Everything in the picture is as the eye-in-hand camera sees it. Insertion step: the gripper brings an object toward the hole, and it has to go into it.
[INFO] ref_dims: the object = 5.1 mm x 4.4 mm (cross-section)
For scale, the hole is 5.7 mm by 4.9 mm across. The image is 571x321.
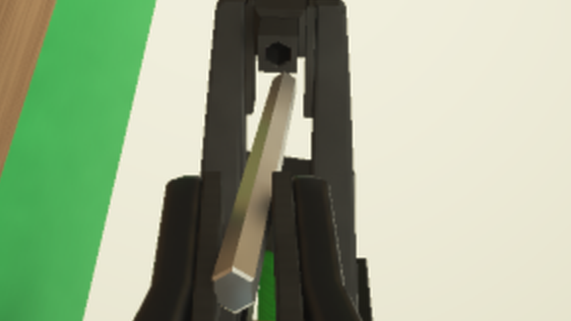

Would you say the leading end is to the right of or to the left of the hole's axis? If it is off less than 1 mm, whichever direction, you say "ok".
right

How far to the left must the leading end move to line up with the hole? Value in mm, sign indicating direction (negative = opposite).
1.9

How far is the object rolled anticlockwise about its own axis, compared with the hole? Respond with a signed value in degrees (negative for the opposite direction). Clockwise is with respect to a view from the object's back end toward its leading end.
4.5

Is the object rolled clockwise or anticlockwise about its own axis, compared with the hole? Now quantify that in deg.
4.5° anticlockwise

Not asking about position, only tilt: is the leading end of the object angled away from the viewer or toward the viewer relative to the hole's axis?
away

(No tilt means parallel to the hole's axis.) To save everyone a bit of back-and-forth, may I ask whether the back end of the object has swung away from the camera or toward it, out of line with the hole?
Toward

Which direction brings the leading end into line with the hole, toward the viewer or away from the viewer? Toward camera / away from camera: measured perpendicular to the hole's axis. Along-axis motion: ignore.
away

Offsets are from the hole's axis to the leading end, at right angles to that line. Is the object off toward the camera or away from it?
toward
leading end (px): [284, 84]
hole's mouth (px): [277, 54]
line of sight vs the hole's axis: 32.7°
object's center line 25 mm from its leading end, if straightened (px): [277, 175]
